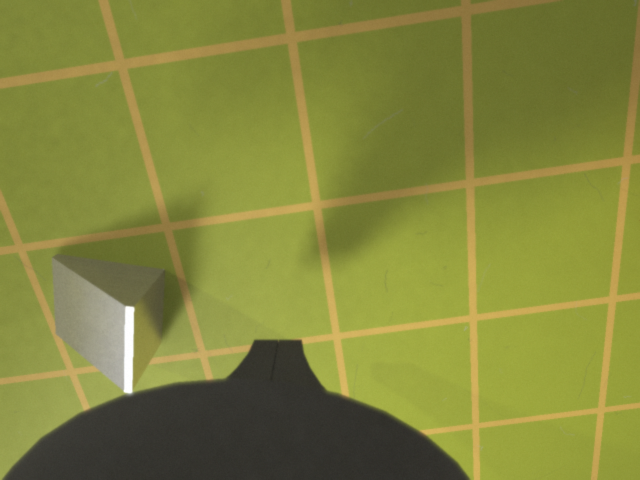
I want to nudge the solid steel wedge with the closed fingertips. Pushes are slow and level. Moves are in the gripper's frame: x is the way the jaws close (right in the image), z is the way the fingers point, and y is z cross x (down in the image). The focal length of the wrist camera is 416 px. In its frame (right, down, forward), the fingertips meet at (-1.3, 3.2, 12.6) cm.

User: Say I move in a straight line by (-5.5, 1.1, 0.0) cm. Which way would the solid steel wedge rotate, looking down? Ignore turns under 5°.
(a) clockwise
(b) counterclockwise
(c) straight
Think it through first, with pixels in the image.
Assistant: The push goes from (278, 346) to (100, 377).
In the image, it goes mostly left.
The center of mass is at (113, 315). Projected to the push's height, it's at (93, 337).
The push's line passes below the center of mass.
Pushing left, below the center of mass, turns it clockwise.
Answer: a

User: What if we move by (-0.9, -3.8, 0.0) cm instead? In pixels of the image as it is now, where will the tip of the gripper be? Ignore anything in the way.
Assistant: (241, 226)

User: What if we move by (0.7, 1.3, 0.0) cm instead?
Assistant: (303, 382)

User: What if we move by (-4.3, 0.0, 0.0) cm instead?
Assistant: (134, 347)
